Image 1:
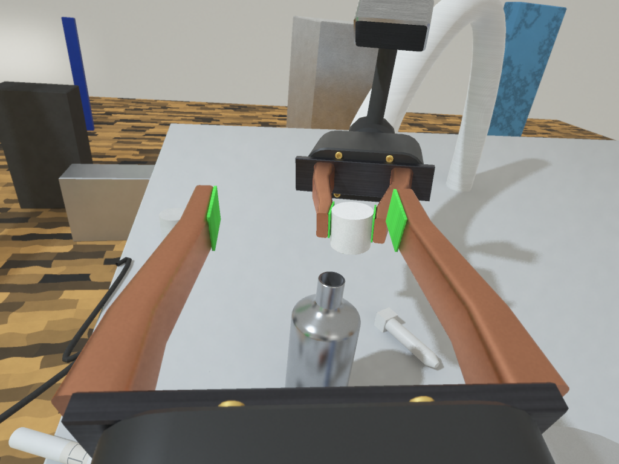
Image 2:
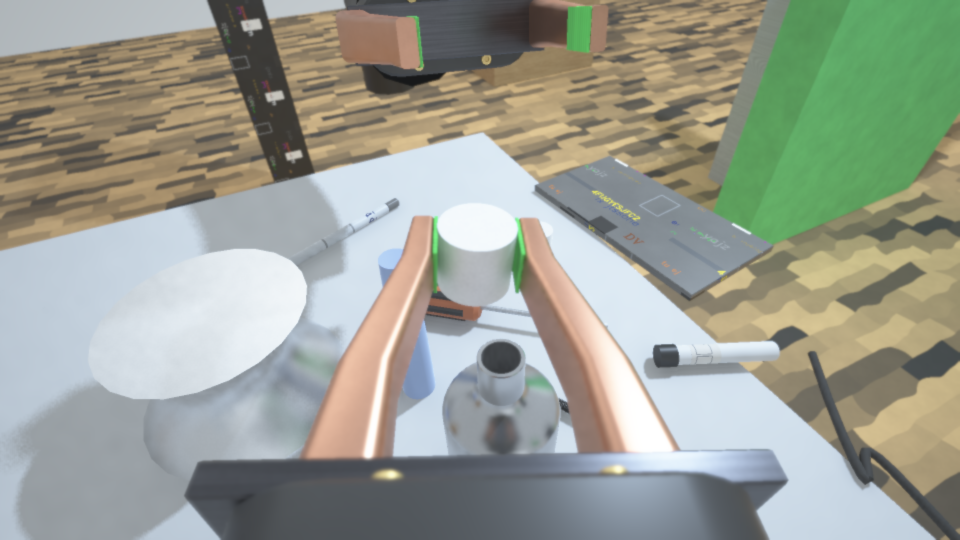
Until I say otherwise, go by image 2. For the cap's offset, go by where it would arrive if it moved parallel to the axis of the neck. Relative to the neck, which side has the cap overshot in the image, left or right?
Left
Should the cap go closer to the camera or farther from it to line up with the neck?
Closer
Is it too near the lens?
No
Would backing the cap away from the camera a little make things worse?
Yes
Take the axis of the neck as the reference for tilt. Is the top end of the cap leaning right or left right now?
Right
